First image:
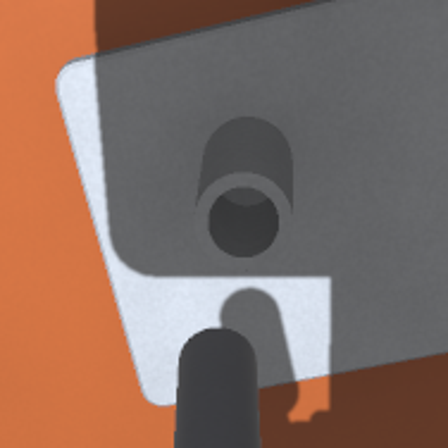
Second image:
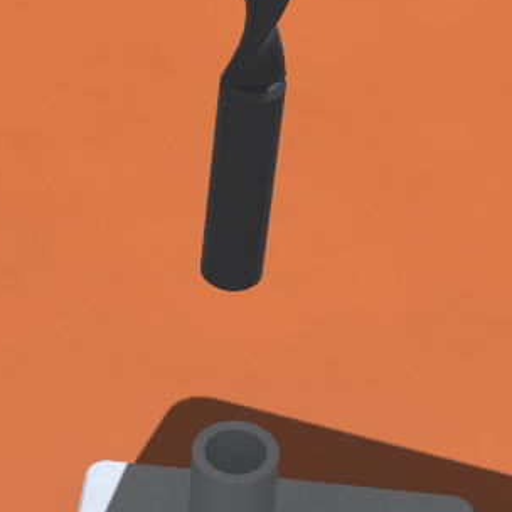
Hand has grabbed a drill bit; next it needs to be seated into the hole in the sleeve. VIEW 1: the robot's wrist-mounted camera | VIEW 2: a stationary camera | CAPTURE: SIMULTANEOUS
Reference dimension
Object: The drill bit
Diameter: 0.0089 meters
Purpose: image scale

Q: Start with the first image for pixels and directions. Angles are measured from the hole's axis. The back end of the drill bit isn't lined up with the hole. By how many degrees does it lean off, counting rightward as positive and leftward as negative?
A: +2°

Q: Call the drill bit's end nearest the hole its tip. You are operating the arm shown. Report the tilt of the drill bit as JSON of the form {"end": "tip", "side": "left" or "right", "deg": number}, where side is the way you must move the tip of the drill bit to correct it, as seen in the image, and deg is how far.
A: {"end": "tip", "side": "right", "deg": 2}

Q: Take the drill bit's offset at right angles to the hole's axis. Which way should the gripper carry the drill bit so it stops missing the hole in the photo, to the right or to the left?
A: It should carry it to the right.

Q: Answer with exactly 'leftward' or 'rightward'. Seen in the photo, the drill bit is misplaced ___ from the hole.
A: leftward

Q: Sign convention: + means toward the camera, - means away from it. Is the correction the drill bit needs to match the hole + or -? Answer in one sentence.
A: The correction is +.
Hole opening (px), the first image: [243, 222]
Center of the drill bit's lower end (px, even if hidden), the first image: [217, 361]
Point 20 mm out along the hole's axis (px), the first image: [239, 282]
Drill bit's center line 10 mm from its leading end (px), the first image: [217, 402]
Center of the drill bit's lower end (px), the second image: [230, 274]
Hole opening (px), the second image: [235, 451]
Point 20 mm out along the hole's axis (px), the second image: [242, 356]
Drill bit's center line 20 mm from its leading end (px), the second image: [243, 166]
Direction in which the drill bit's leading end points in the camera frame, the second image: [-0.10, 0.76, 0.64]
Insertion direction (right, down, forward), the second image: [-0.07, 0.77, 0.63]
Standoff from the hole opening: 37.2 mm
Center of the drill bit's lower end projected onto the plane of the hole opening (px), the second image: [218, 457]
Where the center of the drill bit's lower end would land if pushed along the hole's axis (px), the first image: [228, 238]

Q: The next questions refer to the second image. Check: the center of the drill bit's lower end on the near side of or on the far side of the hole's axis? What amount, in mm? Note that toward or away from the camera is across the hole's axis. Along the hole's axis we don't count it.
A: 1.5 mm to the near side

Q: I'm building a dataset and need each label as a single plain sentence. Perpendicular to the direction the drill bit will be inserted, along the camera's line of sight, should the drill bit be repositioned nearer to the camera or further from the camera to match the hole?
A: It should be repositioned further from the camera.
